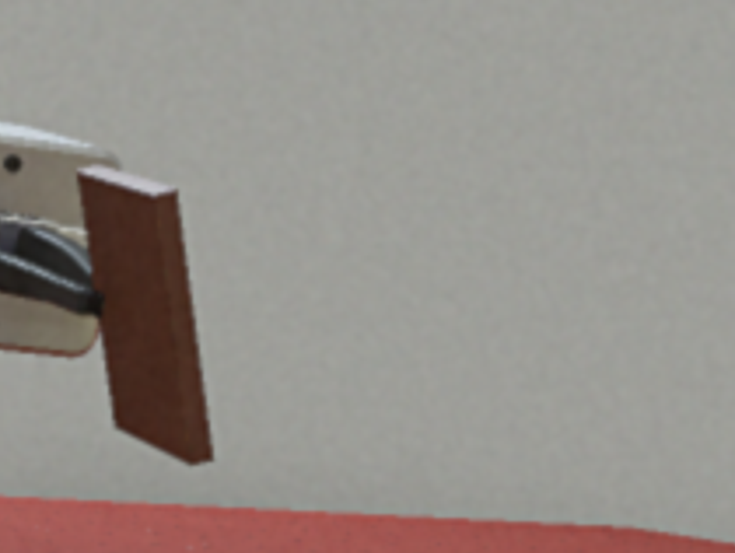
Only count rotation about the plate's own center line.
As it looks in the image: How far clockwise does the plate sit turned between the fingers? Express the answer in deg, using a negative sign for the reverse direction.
-19
